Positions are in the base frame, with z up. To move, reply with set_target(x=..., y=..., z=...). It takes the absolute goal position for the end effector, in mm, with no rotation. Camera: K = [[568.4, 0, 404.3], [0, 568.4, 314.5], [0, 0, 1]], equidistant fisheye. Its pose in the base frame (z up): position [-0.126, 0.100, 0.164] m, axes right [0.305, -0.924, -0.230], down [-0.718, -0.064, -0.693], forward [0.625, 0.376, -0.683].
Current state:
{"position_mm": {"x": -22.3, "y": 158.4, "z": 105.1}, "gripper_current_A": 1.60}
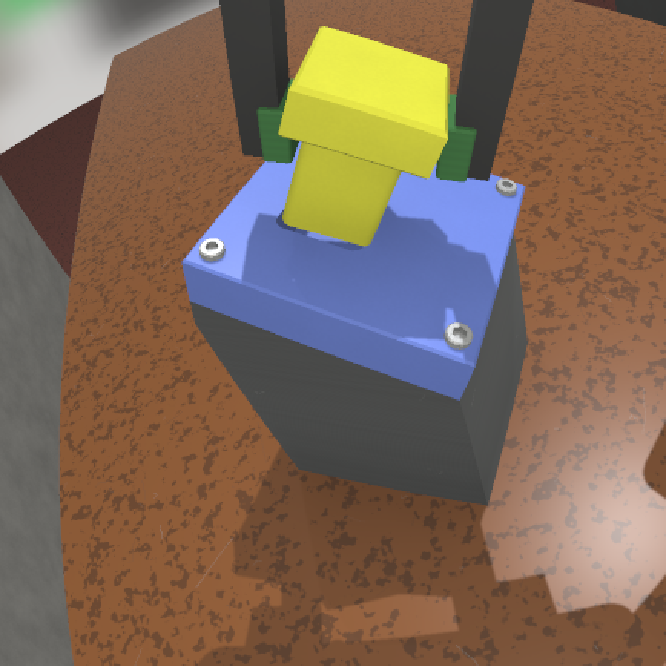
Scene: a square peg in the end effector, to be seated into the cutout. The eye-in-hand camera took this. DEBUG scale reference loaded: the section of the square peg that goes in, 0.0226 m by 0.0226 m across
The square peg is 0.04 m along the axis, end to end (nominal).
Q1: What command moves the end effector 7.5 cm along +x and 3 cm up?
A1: set_target(x=52.7, y=158.4, z=135.1)
